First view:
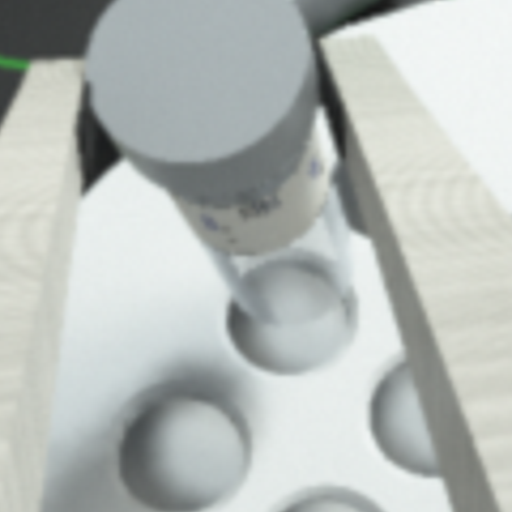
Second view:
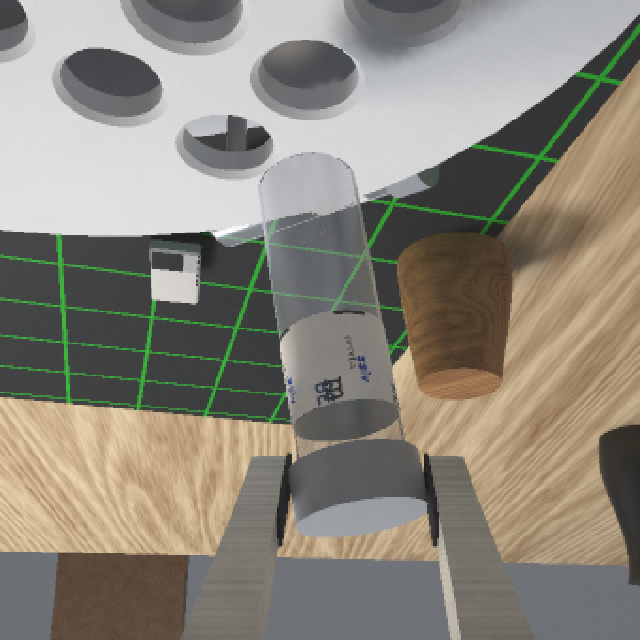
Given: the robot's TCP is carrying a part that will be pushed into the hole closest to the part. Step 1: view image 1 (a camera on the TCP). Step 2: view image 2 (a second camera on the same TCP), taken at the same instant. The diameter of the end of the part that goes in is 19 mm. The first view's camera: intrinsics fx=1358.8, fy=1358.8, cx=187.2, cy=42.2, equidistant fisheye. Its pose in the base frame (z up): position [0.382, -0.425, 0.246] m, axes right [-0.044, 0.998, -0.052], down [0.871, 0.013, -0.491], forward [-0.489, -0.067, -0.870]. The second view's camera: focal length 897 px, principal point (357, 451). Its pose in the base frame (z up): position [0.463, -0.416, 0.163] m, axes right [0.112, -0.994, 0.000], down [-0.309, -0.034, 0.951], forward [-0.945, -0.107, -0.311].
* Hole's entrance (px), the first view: (287, 313)
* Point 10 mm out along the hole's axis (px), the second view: (307, 124)
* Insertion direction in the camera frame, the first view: [0.05, 0.49, 0.87]
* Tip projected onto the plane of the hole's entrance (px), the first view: (288, 315)
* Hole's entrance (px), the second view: (308, 82)
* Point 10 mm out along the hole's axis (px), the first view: (288, 293)
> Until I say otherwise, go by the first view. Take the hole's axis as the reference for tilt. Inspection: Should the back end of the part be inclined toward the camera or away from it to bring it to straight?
The back end should be inclined 2° away from the camera.
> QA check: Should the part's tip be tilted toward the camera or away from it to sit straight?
The tip should be tilted 2° toward the camera.
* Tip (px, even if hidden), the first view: (290, 265)
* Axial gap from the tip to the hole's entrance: 23.6 mm
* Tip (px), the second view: (305, 181)
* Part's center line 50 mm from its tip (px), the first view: (227, 128)
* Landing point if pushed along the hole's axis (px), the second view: (308, 81)
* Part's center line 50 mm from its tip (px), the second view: (346, 421)
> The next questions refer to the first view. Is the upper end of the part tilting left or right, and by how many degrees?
Left, 9 degrees
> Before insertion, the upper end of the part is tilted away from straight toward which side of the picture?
Left
